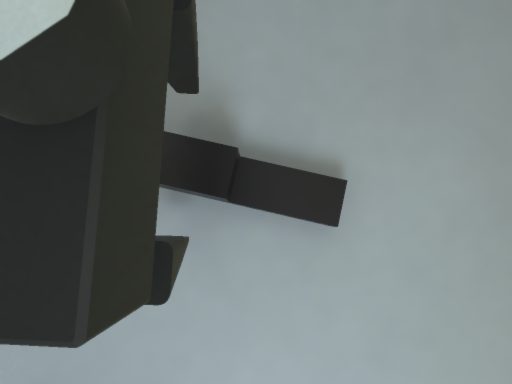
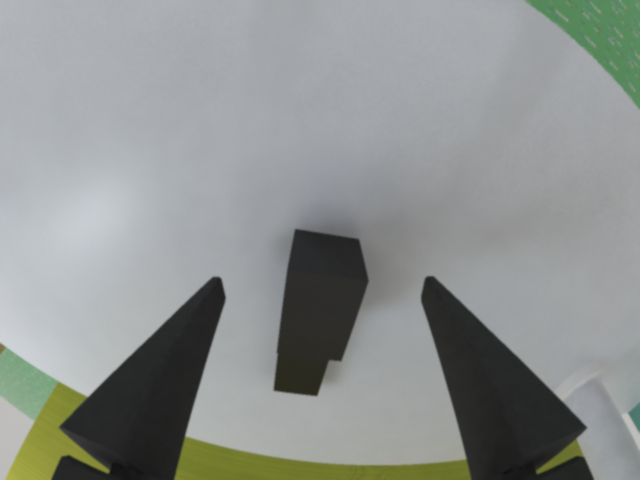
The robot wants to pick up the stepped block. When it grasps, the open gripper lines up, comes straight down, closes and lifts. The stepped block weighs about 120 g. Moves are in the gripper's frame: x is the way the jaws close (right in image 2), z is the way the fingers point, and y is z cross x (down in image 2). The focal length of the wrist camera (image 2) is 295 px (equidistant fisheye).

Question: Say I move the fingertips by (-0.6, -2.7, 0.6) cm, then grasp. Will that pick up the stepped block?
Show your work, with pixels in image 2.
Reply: Open fingertips: (207, 239) and (416, 238)
Their height above the table: 2.1 cm
Way in: clear.
The fingers overlap it by 2.0 cm from their tips.
They meet a corner or a slope.
That's too steep for friction to hold.
Answer: No

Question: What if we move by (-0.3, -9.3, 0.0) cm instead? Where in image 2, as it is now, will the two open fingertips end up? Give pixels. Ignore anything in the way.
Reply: (190, 109) and (443, 107)
